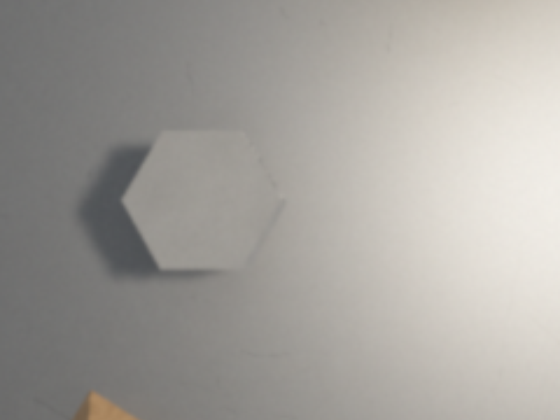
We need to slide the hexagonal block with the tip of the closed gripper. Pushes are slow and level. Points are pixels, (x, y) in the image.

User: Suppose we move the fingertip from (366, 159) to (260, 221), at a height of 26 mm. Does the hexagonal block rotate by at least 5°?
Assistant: Yes.
